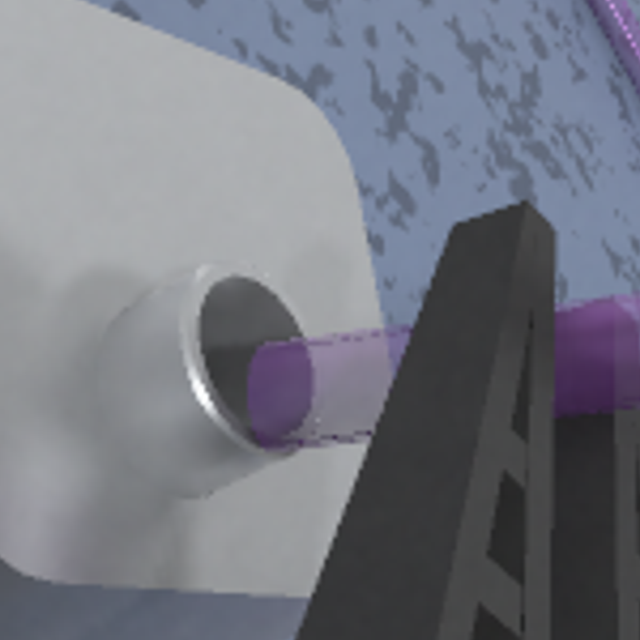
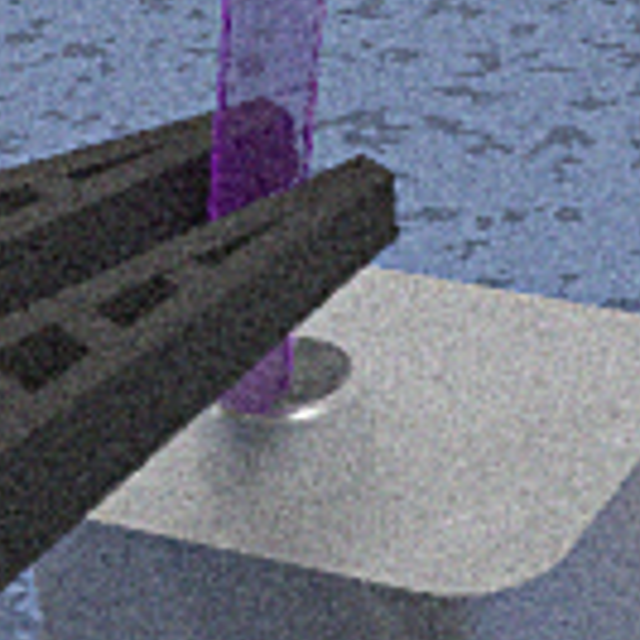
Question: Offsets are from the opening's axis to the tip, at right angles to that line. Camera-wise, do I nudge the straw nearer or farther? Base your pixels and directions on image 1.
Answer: farther
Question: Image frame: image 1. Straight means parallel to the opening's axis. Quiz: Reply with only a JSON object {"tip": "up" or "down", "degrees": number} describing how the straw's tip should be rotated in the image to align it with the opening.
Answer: {"tip": "down", "degrees": 17}
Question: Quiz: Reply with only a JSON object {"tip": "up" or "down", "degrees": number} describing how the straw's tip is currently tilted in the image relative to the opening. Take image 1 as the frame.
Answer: {"tip": "up", "degrees": 17}
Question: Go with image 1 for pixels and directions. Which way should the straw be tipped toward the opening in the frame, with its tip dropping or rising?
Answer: dropping
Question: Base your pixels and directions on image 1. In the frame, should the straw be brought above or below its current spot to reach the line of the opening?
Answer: Above
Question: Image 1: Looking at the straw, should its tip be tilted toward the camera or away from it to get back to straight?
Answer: away
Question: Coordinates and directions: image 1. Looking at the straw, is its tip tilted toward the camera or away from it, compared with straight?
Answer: toward
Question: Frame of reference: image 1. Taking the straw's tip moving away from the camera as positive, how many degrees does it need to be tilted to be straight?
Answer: 10°
